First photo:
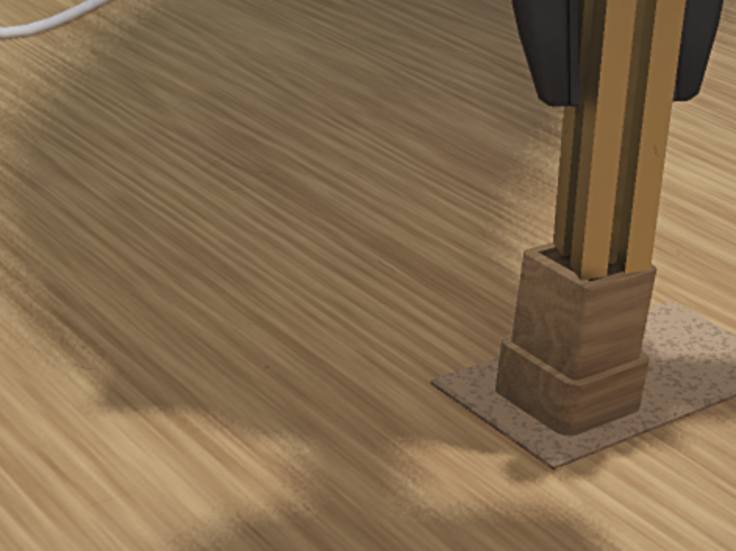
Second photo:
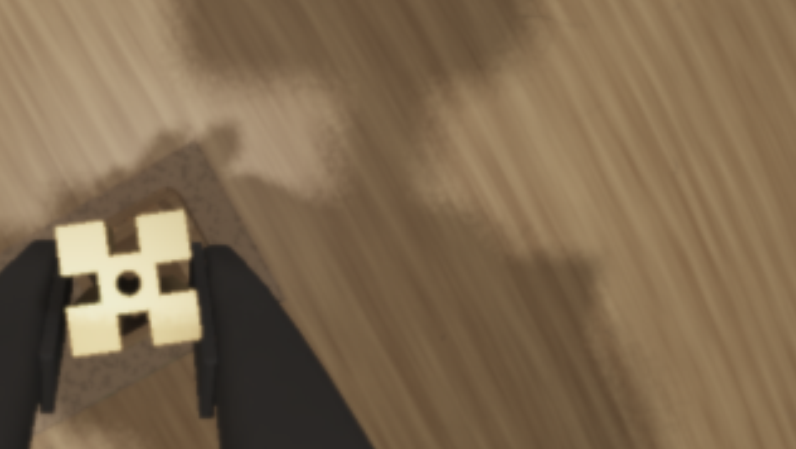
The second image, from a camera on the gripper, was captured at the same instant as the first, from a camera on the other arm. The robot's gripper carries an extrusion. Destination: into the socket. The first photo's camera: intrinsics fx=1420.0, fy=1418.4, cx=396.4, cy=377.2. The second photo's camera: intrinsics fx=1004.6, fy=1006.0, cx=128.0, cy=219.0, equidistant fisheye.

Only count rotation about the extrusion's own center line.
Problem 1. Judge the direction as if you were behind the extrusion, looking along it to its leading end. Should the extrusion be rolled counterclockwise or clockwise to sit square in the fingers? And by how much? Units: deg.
Clockwise, 10 degrees
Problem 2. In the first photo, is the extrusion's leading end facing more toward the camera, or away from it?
Away
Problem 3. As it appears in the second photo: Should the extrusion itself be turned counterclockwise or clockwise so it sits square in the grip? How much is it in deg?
Clockwise, 10 degrees
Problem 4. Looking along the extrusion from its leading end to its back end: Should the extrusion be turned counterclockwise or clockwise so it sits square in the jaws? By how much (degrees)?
Counterclockwise, 10 degrees
